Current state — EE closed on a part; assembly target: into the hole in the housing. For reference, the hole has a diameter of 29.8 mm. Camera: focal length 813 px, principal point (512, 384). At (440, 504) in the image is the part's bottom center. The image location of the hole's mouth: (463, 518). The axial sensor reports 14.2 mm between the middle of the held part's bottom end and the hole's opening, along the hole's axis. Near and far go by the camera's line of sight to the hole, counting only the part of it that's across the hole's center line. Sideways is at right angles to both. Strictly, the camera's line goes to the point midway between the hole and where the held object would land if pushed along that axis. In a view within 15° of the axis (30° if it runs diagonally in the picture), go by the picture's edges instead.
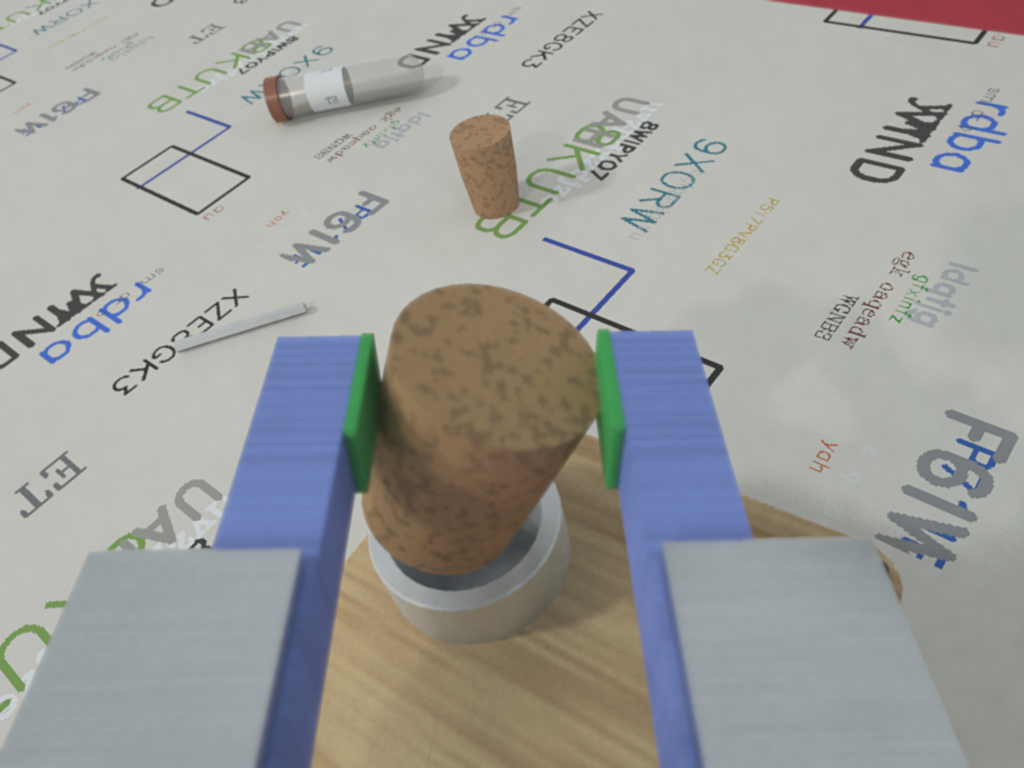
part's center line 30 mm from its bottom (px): (488, 389)
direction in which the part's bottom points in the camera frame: [-0.29, 0.65, 0.70]
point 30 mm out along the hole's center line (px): (421, 416)
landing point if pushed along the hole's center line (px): (459, 547)
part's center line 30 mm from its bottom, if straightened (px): (388, 387)
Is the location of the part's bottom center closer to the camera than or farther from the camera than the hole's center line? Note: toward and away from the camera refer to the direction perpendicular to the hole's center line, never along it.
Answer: closer
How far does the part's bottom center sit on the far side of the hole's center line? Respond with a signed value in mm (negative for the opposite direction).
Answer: -6
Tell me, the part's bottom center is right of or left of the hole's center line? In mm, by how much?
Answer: left, 3 mm
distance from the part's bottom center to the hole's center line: 6 mm
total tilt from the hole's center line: 27 degrees
